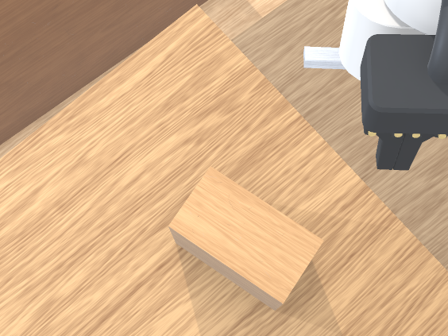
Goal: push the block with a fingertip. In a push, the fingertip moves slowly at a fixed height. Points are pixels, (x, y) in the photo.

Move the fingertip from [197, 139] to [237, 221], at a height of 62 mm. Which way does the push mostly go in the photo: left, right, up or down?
down

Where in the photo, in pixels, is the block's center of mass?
[244, 242]

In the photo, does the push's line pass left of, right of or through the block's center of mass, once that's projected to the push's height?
Through it

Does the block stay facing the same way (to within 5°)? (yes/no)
yes
